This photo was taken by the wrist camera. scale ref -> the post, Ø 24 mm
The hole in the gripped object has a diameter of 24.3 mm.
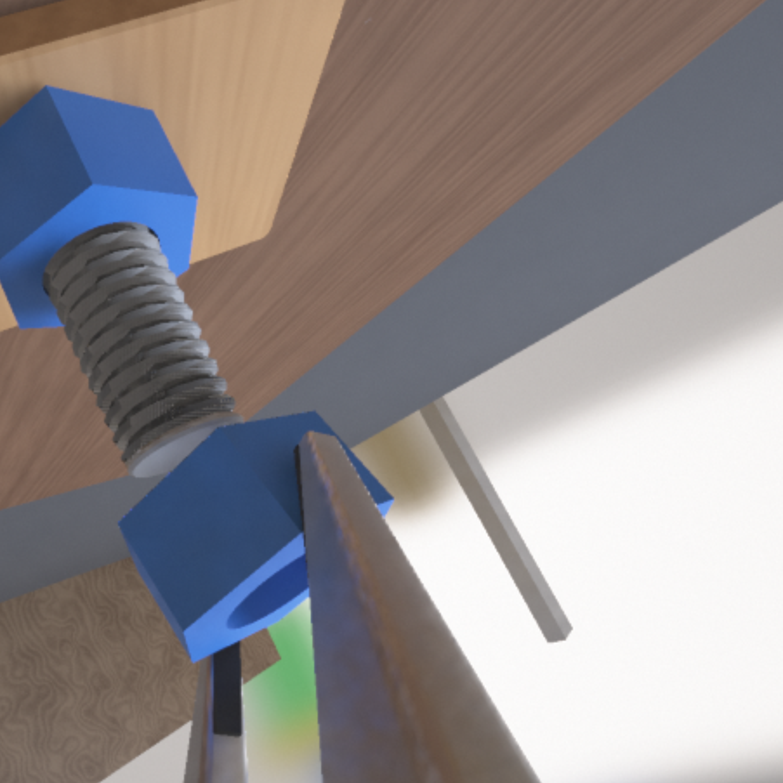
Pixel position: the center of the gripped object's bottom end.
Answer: (220, 494)
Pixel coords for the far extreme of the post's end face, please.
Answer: (193, 461)
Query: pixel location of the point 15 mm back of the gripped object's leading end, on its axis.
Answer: (268, 560)
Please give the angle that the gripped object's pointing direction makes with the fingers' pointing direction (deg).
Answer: 35
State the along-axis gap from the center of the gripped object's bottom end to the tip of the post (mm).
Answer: 9.6
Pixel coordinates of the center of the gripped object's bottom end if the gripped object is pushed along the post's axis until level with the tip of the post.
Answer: (198, 447)
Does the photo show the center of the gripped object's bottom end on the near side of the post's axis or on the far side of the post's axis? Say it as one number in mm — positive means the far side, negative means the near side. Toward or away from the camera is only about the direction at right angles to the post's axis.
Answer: +1.3
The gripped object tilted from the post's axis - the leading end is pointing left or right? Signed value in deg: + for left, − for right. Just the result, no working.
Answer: +10
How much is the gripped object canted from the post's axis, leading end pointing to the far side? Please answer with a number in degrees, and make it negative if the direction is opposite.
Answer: +16
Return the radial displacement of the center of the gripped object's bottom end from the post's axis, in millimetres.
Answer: 2.4
